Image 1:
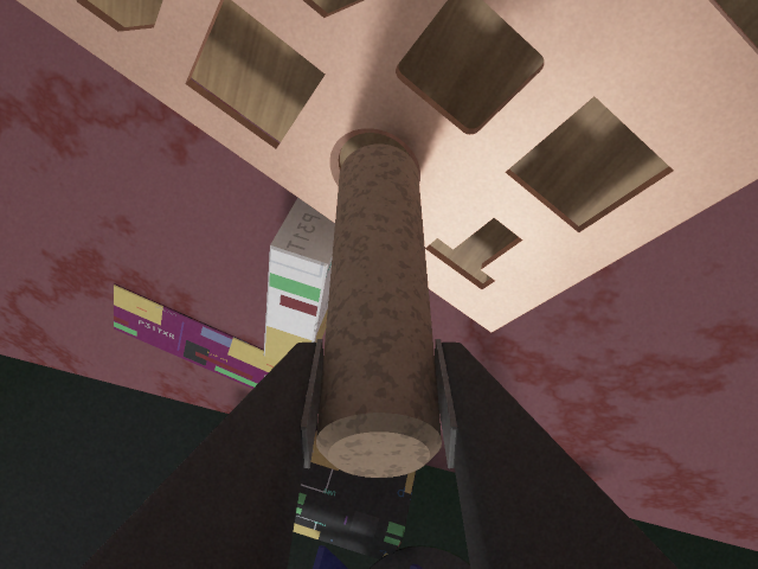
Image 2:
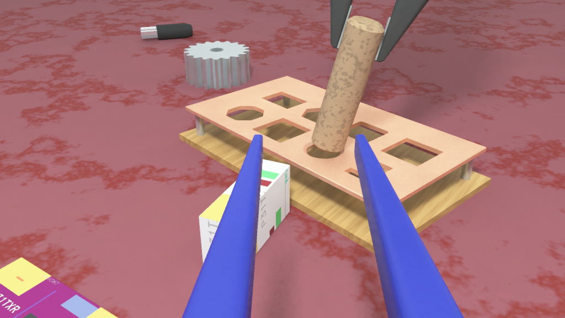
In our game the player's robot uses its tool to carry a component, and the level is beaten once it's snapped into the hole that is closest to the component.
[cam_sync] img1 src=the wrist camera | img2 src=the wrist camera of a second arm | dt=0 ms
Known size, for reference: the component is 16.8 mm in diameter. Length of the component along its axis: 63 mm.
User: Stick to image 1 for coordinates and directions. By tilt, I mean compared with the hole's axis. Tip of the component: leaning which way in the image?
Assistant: Left

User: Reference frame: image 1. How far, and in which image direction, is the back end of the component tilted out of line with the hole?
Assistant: 13° to the right

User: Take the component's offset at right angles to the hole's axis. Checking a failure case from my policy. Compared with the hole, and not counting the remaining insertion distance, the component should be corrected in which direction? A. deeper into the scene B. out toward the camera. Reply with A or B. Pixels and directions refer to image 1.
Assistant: A

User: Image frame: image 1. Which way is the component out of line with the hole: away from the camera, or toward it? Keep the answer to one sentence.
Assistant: It is out of line toward the camera.

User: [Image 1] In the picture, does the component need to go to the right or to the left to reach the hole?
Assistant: It needs to go to the left.

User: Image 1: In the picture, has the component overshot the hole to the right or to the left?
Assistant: It has overshot to the right.
